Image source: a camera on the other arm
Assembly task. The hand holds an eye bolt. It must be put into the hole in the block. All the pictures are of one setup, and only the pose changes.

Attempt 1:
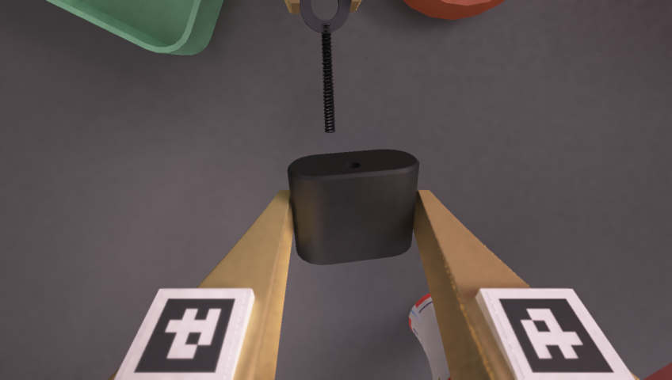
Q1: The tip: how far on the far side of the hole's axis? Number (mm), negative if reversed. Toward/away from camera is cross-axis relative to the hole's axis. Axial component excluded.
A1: +34

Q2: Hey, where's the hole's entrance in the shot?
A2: (352, 165)

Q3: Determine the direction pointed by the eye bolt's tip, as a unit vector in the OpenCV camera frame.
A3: [0.04, 0.89, 0.44]

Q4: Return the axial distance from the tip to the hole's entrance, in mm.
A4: 0 mm

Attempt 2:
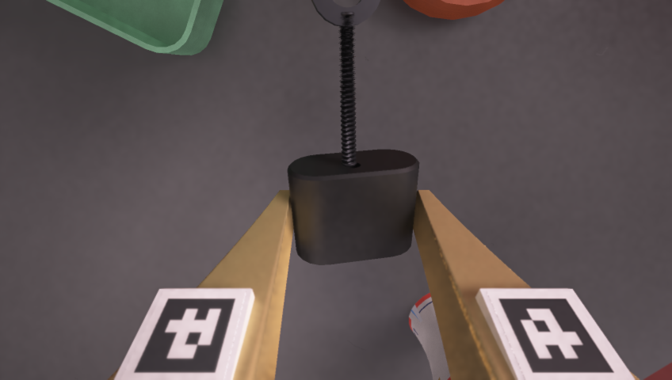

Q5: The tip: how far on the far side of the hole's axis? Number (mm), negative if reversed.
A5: 0

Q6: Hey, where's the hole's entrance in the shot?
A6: (352, 165)

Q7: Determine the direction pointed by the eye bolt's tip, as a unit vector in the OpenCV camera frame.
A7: [0.04, 0.90, 0.43]

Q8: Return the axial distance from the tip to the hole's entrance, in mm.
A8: 0 mm

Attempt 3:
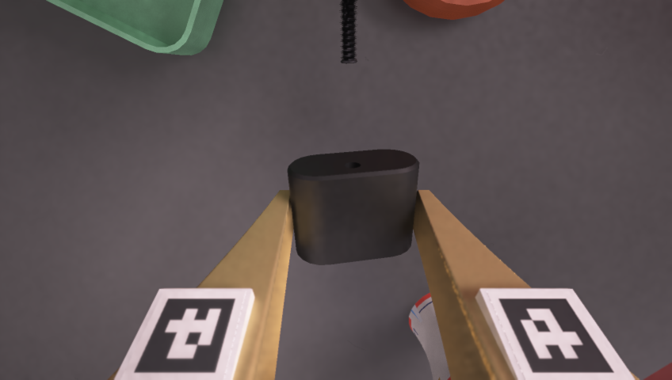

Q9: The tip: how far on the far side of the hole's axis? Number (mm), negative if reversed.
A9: +1

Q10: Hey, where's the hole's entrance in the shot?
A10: (352, 165)

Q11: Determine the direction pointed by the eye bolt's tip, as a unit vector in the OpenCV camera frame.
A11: [0.03, 0.88, 0.47]

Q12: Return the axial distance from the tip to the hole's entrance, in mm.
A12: 25 mm

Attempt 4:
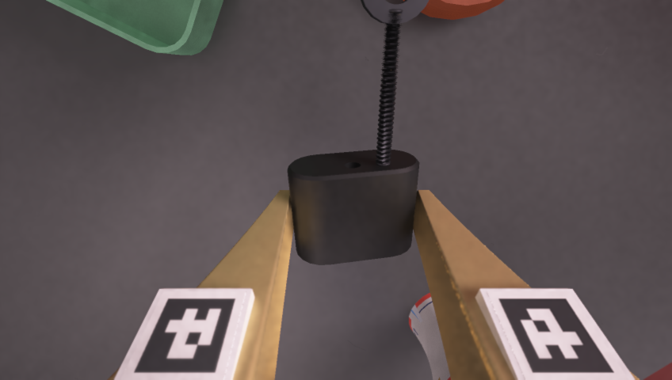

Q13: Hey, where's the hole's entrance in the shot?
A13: (352, 165)

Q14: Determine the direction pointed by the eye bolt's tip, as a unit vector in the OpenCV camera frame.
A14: [0.01, 0.88, 0.47]

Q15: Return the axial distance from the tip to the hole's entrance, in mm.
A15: 0 mm

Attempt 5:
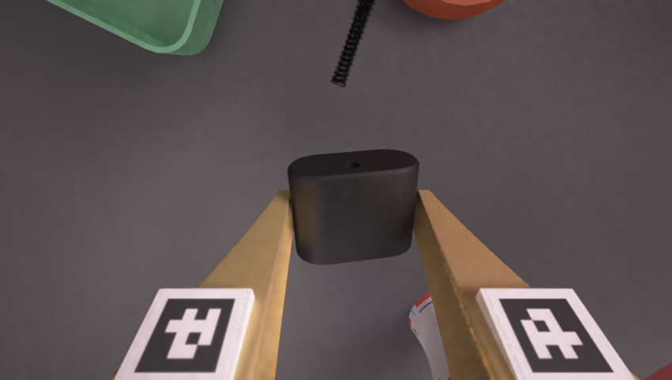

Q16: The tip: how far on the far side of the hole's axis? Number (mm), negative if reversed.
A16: +1

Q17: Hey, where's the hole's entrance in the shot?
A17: (352, 165)

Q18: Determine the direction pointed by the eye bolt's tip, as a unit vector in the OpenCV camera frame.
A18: [-0.34, 0.83, 0.45]

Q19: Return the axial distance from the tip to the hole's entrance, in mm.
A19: 20 mm

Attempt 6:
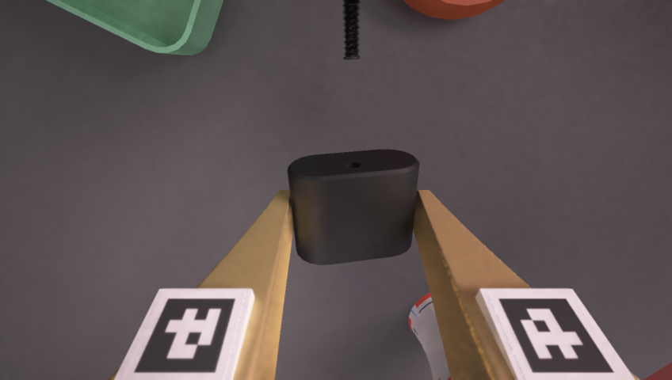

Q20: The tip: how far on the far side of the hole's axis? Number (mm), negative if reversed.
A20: 0

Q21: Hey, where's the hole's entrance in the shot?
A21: (352, 165)

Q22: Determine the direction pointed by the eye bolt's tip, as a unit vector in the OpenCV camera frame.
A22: [0.04, 0.89, 0.44]

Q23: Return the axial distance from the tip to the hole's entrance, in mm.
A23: 25 mm

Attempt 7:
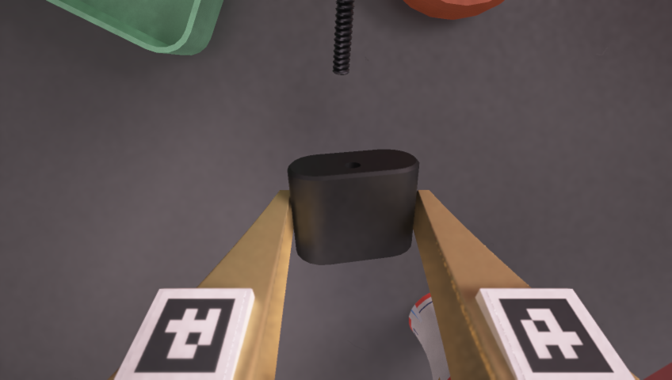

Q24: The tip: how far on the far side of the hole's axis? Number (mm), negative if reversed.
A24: 0

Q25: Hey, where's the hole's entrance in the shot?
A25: (352, 165)

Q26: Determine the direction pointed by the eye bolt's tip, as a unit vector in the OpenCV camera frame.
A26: [-0.05, 0.76, 0.65]

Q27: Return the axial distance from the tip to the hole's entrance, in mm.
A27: 23 mm

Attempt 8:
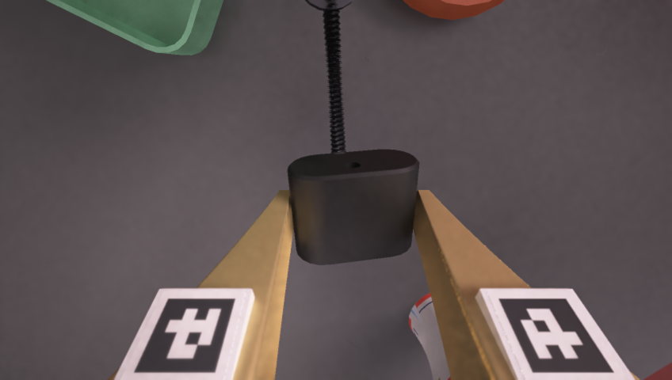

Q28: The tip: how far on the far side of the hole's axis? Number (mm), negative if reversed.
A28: -1

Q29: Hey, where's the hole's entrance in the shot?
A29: (352, 165)

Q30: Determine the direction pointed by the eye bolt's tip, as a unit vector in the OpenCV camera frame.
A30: [0.06, 0.94, 0.34]

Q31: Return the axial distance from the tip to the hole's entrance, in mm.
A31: 4 mm
